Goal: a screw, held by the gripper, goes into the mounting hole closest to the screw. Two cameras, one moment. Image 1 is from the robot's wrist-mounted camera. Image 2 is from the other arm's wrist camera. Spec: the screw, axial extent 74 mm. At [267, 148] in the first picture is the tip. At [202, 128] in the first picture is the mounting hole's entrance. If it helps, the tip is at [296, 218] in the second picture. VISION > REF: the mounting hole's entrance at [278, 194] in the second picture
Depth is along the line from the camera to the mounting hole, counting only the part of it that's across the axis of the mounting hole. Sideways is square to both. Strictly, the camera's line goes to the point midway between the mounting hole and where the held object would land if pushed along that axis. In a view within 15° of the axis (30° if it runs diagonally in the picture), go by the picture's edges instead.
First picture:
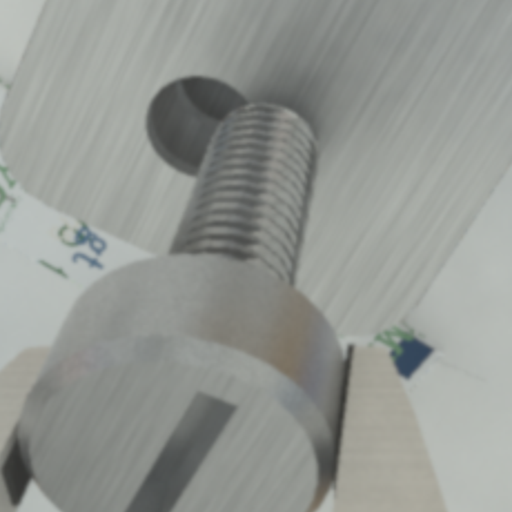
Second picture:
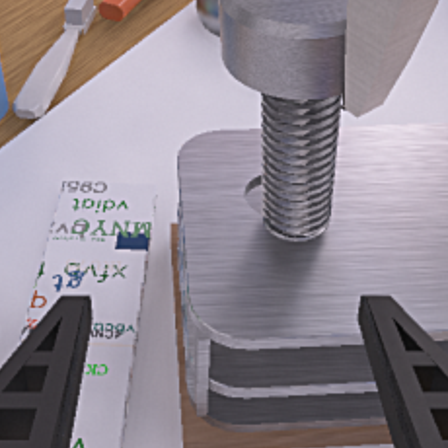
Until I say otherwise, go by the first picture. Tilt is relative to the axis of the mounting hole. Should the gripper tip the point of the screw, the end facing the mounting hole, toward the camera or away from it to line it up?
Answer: Away from it
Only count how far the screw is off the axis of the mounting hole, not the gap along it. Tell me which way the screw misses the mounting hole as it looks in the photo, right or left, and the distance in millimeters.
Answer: Right, 12.1 millimeters
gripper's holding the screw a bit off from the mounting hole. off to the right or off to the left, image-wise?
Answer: to the right
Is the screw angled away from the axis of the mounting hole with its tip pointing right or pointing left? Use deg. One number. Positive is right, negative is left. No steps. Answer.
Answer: -2.9
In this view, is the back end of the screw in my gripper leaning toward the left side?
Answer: No
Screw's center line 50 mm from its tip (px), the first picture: [214, 332]
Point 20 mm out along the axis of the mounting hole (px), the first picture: [175, 177]
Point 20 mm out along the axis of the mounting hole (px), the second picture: [285, 141]
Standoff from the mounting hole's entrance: 1.6 mm
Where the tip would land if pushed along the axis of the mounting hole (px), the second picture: [295, 222]
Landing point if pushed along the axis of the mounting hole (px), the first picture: [268, 144]
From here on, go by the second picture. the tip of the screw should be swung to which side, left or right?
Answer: left
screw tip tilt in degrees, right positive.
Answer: 4.0
